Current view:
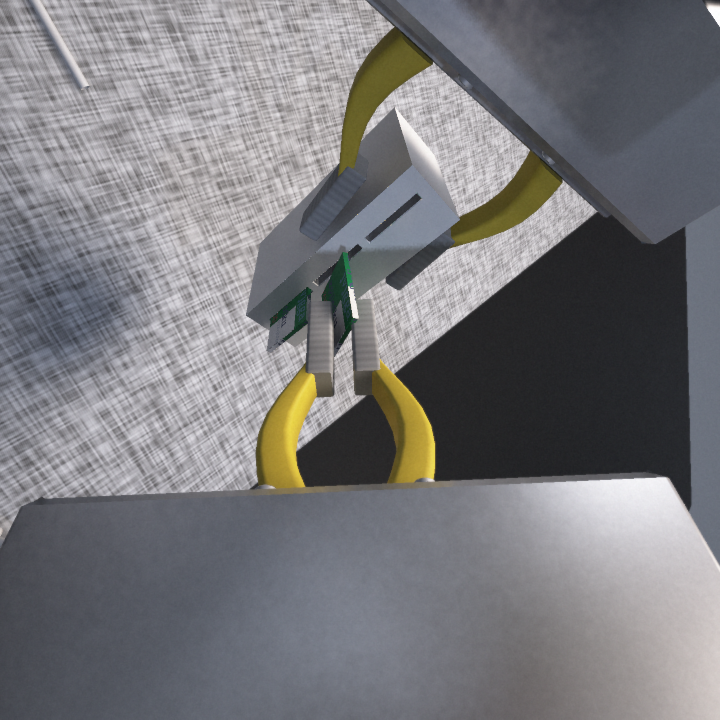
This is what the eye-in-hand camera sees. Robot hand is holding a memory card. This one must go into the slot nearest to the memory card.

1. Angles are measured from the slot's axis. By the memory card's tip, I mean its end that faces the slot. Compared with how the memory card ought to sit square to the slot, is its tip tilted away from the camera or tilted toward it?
Toward it

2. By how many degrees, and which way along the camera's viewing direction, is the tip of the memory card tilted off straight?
9° toward the camera

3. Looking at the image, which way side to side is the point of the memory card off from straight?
Left

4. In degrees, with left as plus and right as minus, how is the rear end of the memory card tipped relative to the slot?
-5°

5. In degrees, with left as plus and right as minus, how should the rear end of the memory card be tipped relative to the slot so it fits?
+5°

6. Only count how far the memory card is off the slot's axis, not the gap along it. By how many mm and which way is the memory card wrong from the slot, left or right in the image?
1.4 mm left

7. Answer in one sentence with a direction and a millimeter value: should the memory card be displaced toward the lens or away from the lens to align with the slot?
It should be displaced 1.2 mm toward the lens.

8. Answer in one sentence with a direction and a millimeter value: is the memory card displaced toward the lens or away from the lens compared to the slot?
It is displaced 1.2 mm away from the lens.

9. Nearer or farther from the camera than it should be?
farther

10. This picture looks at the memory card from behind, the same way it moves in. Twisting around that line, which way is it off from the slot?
Counterclockwise.

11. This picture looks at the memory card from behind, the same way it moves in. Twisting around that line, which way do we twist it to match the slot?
Clockwise.

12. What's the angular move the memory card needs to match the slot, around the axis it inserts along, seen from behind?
25 degrees clockwise

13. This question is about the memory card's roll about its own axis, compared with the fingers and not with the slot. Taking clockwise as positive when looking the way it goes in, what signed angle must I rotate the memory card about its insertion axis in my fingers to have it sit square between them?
-24°

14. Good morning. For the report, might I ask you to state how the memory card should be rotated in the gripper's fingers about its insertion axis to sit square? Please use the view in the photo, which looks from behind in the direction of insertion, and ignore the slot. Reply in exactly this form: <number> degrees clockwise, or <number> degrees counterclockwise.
24 degrees counterclockwise

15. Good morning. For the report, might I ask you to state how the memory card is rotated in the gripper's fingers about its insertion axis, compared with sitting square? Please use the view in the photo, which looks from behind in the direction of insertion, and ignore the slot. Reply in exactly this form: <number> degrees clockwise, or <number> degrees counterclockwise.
24 degrees clockwise
